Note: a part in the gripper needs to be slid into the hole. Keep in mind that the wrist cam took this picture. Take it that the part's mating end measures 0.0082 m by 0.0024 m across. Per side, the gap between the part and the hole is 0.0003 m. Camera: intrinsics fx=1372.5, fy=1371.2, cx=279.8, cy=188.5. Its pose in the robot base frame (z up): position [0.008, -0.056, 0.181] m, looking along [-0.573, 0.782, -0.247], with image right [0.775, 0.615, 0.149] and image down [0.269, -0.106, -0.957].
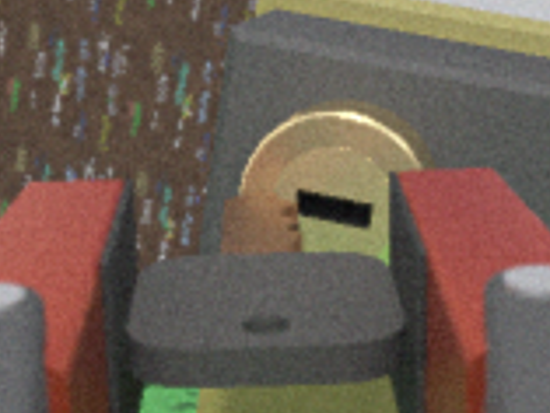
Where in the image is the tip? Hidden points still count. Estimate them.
[261, 201]

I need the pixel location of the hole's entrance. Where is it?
[333, 209]

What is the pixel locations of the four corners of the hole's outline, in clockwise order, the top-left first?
[297, 188], [374, 204], [369, 230], [293, 214]

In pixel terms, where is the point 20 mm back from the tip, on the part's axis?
[263, 260]

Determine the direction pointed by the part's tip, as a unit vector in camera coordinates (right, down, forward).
[-0.02, -0.28, 0.96]

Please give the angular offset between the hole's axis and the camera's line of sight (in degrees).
17

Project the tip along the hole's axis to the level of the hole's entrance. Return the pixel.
[265, 198]

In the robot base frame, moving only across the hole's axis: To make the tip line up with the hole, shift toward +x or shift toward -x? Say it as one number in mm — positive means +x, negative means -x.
7

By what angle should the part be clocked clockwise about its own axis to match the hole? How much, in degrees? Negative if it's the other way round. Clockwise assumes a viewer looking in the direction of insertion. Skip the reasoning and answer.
10

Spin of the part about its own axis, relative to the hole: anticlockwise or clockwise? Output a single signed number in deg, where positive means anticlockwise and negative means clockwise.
10

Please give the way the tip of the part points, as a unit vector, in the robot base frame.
[-0.64, 0.77, 0.02]

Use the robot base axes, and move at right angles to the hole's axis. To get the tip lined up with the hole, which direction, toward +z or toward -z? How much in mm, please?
0 mm

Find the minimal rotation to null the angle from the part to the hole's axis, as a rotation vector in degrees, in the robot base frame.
[-1, -1, -14]

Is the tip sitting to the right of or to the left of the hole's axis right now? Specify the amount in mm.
8 mm left

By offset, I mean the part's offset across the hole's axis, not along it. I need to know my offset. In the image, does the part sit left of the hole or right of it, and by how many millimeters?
Left of it, 8 mm

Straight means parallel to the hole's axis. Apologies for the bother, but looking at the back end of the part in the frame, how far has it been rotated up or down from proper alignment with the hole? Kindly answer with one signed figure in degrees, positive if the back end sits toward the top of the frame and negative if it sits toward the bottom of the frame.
-4°

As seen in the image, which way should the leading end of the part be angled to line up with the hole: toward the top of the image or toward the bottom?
bottom
